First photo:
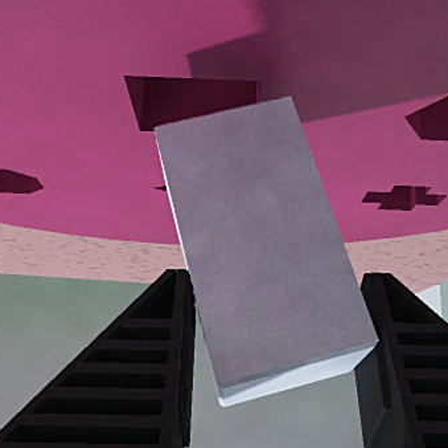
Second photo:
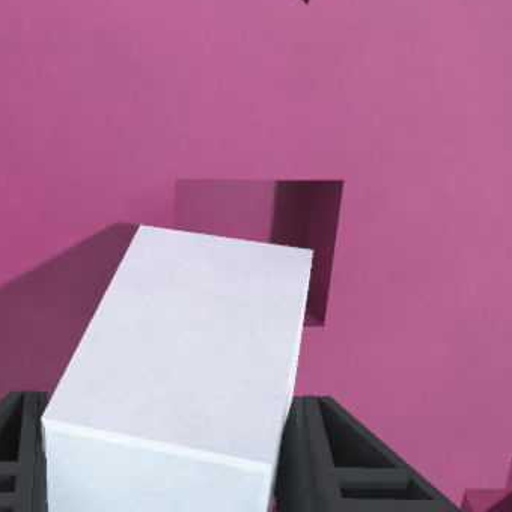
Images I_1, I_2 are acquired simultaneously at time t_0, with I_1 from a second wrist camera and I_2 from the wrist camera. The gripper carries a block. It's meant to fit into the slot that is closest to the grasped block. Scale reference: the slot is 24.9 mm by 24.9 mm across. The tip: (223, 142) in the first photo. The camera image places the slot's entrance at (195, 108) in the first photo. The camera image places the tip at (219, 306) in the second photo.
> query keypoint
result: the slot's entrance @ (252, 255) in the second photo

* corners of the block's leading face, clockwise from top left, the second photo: (145, 227), (308, 251), (290, 382), (141, 355)
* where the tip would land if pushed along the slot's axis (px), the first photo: (225, 100)
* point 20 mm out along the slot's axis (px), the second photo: (277, 321)

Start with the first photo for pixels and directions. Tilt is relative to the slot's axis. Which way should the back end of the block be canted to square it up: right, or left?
It should be canted left.
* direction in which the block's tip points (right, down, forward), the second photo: [0.28, -0.49, 0.82]
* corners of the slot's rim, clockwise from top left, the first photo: (123, 75), (261, 81), (255, 135), (139, 130)
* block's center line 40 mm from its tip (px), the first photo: (285, 353)

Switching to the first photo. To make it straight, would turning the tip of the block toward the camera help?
Yes

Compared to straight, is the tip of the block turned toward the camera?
No
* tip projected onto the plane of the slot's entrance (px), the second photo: (212, 279)

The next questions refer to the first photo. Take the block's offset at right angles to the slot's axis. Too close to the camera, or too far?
Too close.

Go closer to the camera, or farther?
Farther.

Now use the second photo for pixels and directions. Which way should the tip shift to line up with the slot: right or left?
right

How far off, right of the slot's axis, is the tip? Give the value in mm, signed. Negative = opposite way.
-7.0
